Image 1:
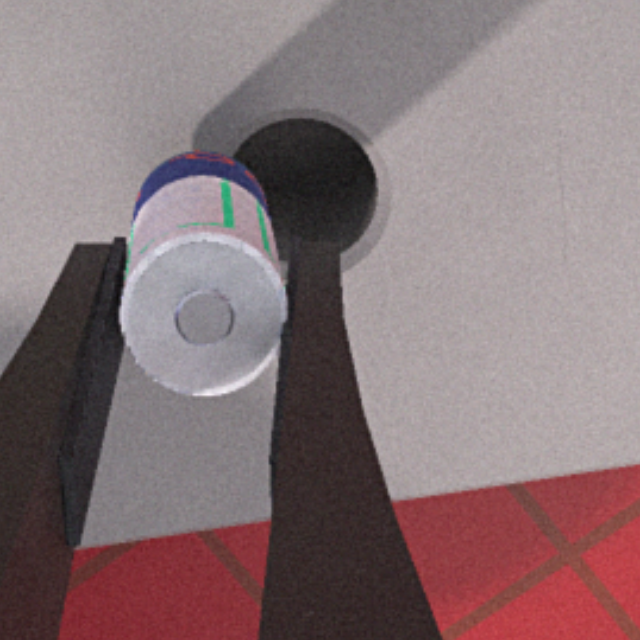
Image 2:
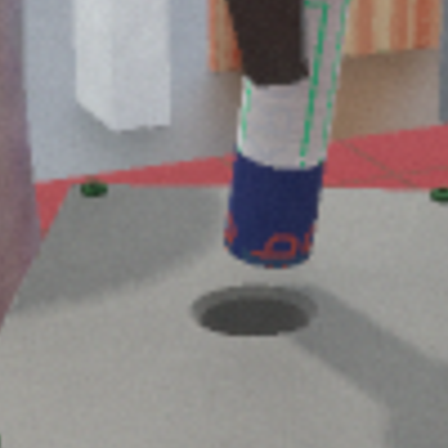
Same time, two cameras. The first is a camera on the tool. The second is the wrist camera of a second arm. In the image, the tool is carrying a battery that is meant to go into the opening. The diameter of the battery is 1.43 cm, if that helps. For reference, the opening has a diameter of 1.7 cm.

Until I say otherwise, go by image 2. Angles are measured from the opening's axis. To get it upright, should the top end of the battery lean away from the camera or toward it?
away
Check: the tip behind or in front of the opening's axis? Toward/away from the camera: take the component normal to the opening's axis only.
Behind
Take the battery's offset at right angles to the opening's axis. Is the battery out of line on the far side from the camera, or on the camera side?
On the far side from the camera, 10.1 mm.
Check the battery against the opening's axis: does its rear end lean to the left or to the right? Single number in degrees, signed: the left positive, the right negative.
-7
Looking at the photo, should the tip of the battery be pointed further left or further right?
It should be pointed further right.
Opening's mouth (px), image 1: [300, 196]
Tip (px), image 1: [201, 215]
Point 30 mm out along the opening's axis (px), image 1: [286, 290]
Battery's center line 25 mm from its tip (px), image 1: [202, 259]
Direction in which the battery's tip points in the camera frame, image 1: [-0.11, -0.13, 0.99]
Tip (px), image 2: [267, 248]
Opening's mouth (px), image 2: [254, 310]
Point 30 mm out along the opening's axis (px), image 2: [253, 127]
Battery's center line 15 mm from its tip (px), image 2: [279, 165]
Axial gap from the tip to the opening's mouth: 6.4 mm
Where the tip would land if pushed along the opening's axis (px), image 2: [267, 284]
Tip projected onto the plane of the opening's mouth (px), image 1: [206, 197]
